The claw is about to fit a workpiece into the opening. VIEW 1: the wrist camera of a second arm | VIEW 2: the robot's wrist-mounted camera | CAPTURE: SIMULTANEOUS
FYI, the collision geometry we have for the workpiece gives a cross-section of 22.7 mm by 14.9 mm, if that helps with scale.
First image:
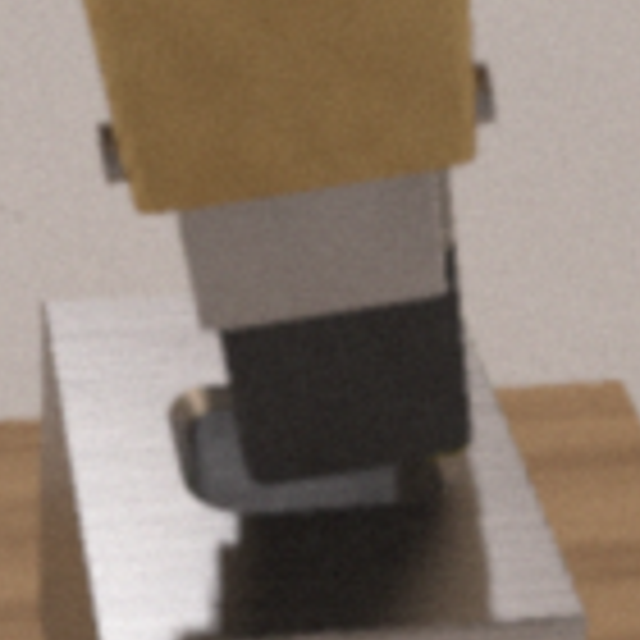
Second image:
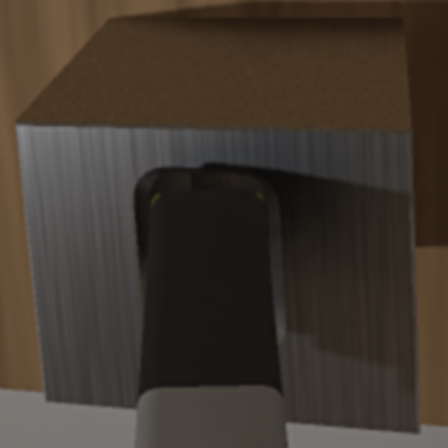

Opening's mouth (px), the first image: [315, 440]
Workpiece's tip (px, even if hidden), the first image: [352, 416]
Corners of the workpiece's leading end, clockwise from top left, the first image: [237, 381], [449, 347], [472, 453], [252, 488]
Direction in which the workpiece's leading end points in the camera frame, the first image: [0.11, 0.69, 0.71]
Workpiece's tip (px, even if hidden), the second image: [208, 254]
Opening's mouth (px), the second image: [209, 262]
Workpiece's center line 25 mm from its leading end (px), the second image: [211, 429]
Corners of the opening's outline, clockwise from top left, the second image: [144, 178], [263, 183], [273, 345], [157, 337]
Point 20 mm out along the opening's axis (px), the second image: [176, 363]
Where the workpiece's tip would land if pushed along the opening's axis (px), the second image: [213, 240]
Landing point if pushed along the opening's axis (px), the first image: [350, 443]

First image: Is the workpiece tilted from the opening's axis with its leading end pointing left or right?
Right

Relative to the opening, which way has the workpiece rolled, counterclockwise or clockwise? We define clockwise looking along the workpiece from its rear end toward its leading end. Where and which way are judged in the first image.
Clockwise

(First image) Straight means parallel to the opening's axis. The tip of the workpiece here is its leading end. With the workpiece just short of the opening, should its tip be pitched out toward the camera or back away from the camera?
Out toward the camera

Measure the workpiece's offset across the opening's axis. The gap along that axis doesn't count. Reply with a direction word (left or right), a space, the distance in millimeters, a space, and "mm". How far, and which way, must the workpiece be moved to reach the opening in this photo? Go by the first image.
left 3.5 mm

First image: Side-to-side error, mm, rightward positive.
3.5 mm

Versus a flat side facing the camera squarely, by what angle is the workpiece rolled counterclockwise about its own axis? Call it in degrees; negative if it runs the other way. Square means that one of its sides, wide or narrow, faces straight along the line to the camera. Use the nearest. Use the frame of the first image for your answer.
1.3
